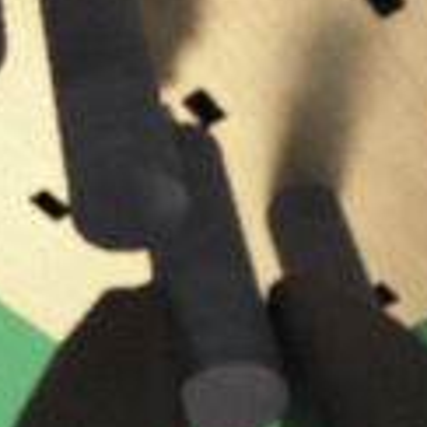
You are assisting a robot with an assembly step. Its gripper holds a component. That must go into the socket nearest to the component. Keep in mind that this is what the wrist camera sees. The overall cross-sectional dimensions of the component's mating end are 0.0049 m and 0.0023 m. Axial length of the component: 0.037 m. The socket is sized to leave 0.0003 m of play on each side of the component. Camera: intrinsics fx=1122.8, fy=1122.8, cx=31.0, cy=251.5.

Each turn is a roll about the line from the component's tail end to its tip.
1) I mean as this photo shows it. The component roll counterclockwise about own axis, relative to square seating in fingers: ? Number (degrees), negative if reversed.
25

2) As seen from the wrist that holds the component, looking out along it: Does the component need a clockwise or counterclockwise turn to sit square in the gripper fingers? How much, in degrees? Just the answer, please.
Clockwise, 25 deg

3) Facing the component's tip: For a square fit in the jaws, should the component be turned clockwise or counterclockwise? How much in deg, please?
Counterclockwise, 25 deg

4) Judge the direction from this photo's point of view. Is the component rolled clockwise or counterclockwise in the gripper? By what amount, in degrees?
Counterclockwise, 25 deg
